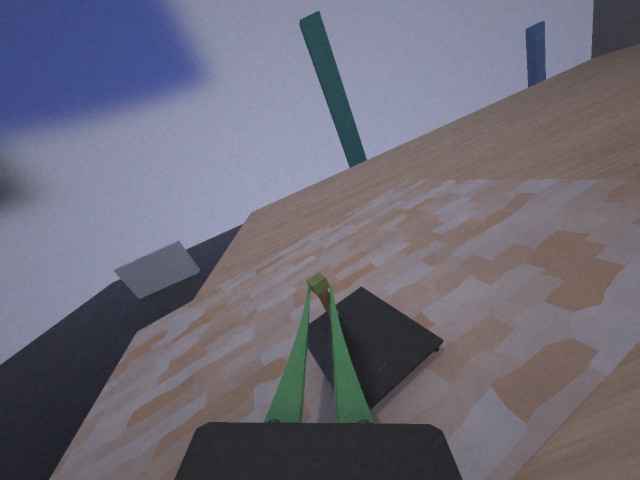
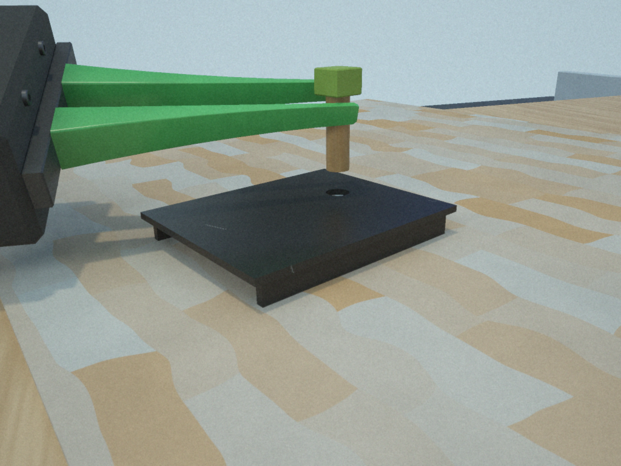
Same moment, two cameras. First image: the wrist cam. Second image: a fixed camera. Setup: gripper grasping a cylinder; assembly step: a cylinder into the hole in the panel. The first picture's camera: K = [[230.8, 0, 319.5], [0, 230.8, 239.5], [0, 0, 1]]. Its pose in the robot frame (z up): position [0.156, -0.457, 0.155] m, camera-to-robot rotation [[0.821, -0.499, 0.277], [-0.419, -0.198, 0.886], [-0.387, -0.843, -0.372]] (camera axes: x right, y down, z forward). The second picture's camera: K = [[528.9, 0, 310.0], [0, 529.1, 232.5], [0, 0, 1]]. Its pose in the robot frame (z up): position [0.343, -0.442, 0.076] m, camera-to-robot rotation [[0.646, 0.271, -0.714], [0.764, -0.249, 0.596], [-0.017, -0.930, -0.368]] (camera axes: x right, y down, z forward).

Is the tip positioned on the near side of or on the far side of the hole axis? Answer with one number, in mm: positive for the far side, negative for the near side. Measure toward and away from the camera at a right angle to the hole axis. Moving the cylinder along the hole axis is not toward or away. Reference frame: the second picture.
0.0

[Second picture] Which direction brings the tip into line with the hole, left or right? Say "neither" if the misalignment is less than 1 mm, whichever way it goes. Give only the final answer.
neither
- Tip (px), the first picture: (333, 314)
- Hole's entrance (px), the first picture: (337, 322)
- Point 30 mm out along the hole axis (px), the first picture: (324, 297)
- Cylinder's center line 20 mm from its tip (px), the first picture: (324, 297)
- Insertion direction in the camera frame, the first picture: [0.39, 0.84, 0.37]
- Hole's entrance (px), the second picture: (337, 192)
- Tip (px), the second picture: (337, 169)
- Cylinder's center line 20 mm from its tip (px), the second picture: (337, 119)
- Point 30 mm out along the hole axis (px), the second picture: (337, 119)
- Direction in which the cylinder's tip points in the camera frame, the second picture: [0.02, 0.93, 0.37]
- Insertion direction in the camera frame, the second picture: [0.02, 0.93, 0.37]
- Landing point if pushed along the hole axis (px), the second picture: (337, 192)
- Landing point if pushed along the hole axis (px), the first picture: (337, 322)

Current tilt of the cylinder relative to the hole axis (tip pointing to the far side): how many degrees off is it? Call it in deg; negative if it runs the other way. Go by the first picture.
0
